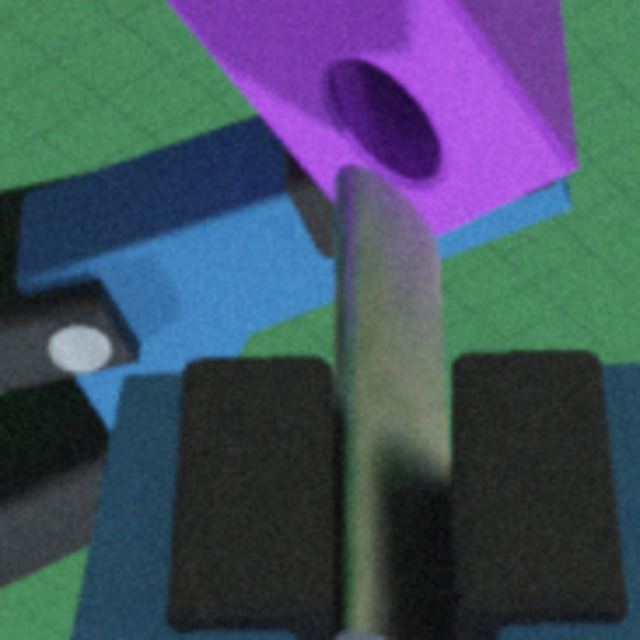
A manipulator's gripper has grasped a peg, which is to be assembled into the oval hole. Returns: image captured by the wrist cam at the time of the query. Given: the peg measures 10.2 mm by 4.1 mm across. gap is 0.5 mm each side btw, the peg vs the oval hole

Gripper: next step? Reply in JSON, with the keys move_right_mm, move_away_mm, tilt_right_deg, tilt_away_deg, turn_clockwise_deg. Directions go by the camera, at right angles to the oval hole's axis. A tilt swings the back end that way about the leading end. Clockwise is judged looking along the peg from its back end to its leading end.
{"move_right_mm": 0.0, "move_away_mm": 0.1, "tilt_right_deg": 0, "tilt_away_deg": 0, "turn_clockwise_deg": 0}
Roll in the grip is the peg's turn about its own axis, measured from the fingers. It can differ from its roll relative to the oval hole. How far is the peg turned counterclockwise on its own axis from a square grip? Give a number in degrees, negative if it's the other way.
31.0
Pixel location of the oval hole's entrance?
[386, 124]
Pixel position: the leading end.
[387, 222]
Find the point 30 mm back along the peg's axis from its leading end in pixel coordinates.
[396, 595]
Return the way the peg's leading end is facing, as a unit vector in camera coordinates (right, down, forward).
[-0.01, -0.72, 0.69]
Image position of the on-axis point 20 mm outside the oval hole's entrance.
[391, 338]
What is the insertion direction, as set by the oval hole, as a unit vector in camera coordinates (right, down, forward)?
[-0.01, -0.72, 0.70]
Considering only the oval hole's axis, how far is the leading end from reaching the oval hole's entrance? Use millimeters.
9.7 mm
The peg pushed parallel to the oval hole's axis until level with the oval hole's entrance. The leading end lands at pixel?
[385, 123]
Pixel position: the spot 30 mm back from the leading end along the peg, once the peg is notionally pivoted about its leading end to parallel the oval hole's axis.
[396, 594]
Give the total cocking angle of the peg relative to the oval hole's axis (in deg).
0.1°
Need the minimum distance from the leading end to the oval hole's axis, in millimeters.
0.1 mm
